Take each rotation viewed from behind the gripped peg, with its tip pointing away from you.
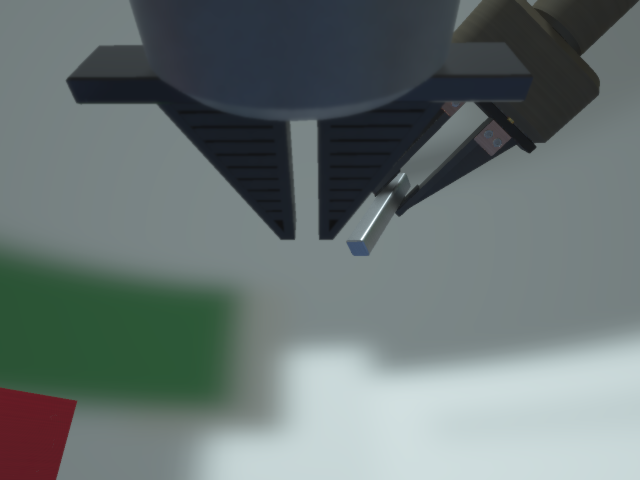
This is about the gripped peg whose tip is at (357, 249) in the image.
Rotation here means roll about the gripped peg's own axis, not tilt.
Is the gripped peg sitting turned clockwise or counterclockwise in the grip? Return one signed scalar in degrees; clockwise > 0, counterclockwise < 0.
-30

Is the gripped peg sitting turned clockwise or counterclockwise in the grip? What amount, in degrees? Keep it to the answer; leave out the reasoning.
counterclockwise, 30°

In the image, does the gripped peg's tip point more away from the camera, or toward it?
toward
